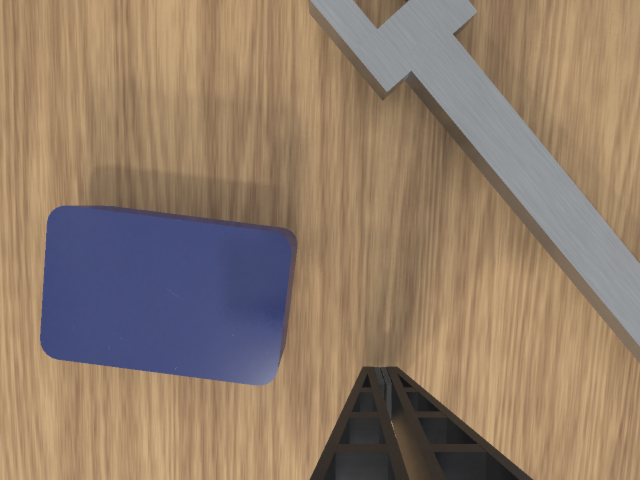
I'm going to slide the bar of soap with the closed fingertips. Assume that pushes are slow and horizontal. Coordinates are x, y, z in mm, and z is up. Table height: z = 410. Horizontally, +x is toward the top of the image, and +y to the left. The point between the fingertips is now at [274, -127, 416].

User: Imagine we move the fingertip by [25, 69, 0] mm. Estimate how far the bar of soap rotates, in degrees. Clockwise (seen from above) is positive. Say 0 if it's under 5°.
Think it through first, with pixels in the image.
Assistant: The push goes from [379, 383] to [210, 322].
In the image, it goes mostly left.
The center of mass is at [177, 289]. Projected to the push's height, it's at [184, 285].
The push's line passes below the center of mass.
Pushing left, below the center of mass, turns it clockwise.
Answer: 10

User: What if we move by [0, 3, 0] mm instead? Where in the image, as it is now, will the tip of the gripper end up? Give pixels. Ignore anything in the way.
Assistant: [372, 383]
